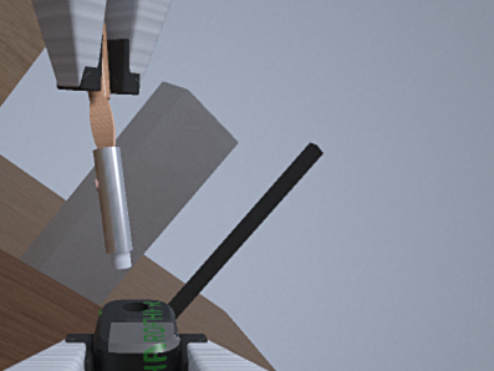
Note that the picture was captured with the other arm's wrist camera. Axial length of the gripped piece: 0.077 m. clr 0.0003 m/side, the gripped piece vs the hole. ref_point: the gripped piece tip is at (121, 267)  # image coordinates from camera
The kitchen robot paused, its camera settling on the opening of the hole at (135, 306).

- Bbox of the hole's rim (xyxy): [122, 302, 148, 311]
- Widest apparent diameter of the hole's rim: 26 px
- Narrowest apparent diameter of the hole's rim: 10 px
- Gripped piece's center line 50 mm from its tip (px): (101, 113)
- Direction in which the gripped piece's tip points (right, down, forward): [0.12, 0.99, 0.09]
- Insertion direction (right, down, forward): [-0.01, 0.97, 0.22]
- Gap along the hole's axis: 0.0031 m
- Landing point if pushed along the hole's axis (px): (121, 276)
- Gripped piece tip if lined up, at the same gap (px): (135, 296)

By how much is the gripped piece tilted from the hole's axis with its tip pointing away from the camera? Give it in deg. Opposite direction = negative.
-8

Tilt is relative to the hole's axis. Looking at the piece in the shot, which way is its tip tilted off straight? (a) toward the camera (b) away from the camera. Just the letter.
a

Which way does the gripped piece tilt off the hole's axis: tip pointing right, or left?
Right

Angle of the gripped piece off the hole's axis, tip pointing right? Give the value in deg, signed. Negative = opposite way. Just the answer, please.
+7

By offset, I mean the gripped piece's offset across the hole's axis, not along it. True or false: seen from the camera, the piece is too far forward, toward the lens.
False

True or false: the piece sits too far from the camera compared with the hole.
True
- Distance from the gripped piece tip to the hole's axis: 0.0270 m
